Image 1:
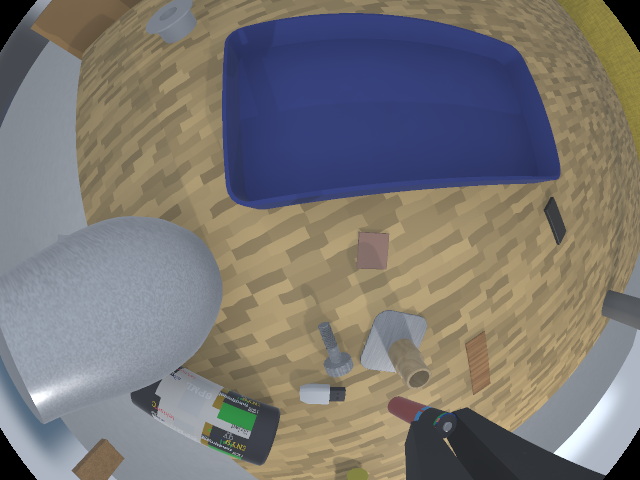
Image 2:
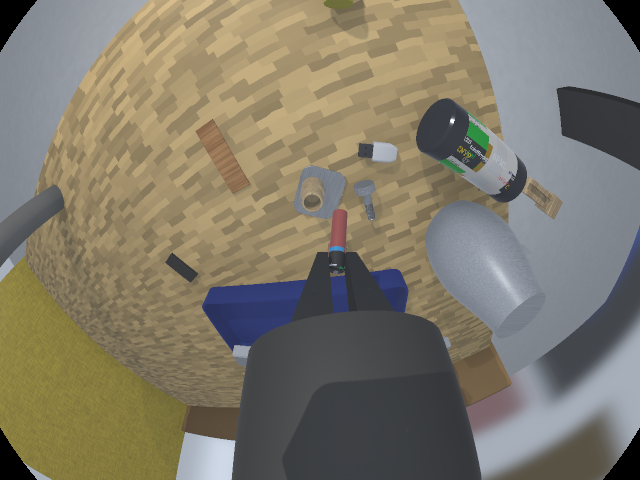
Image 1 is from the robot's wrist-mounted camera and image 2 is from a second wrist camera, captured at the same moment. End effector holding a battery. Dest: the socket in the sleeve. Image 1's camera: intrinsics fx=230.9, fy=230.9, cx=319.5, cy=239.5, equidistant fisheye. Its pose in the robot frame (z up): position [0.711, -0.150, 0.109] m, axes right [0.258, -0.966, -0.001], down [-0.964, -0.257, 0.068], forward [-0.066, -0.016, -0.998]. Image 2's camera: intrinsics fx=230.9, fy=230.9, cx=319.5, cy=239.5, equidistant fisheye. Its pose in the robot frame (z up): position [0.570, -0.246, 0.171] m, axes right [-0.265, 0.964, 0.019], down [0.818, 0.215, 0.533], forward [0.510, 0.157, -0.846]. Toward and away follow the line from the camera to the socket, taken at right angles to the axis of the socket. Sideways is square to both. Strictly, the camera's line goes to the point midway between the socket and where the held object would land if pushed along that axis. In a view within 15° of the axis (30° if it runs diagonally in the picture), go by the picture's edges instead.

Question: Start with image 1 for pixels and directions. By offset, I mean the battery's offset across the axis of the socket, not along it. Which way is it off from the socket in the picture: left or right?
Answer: Left

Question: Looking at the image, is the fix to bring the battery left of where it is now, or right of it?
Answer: The fix is to bring it right.

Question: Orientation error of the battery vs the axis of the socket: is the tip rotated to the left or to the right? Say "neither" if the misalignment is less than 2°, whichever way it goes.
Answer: left

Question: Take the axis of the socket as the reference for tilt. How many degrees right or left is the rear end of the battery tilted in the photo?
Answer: 20° right.

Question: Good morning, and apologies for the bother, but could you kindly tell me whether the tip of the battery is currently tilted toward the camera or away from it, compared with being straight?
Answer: Away

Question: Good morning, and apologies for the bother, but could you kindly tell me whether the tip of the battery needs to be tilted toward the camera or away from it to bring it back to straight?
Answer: Toward
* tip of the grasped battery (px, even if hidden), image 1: x=396, y=405
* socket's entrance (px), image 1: x=419, y=379
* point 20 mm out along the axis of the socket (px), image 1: x=431, y=399
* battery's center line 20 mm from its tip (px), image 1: x=415, y=413
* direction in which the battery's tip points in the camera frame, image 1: [-0.11, 0.44, 0.89]
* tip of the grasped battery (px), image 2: x=340, y=212
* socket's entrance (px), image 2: x=312, y=202
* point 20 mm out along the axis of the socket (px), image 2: x=311, y=213
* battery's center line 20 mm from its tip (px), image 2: x=338, y=237
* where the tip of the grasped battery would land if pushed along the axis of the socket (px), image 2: x=337, y=202
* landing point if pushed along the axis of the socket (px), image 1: x=387, y=384
